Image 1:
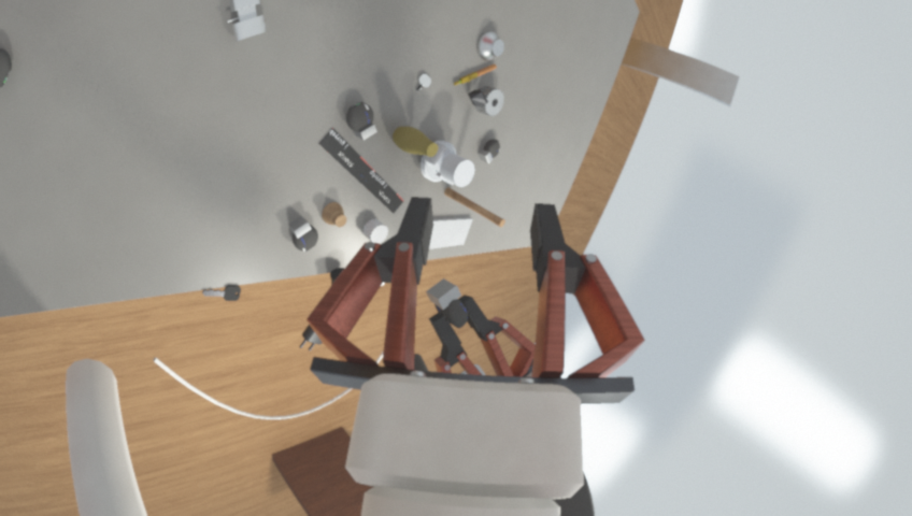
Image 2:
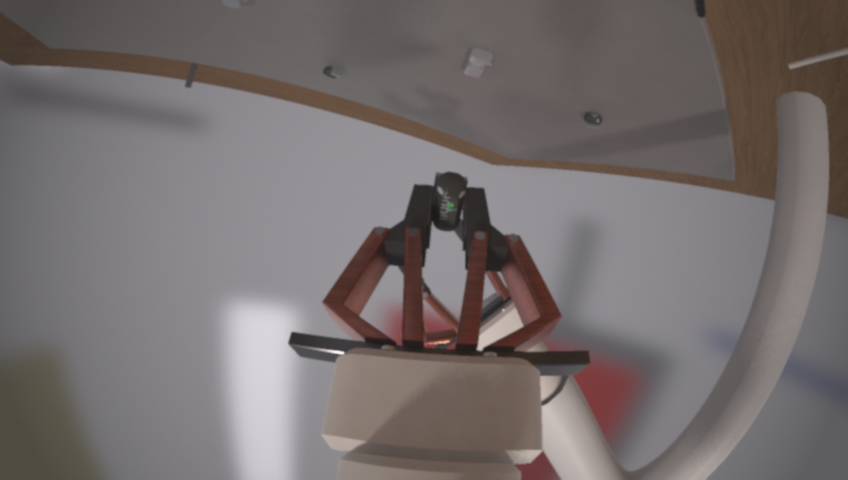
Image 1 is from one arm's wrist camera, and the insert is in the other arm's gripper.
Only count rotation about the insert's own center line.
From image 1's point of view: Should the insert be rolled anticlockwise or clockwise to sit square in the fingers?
Clockwise
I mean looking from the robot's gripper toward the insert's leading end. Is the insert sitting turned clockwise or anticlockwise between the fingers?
Clockwise
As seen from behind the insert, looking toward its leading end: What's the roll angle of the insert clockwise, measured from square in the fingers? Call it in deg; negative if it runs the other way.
6
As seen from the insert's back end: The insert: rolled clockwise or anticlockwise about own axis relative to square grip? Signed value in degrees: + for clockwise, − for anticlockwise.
6
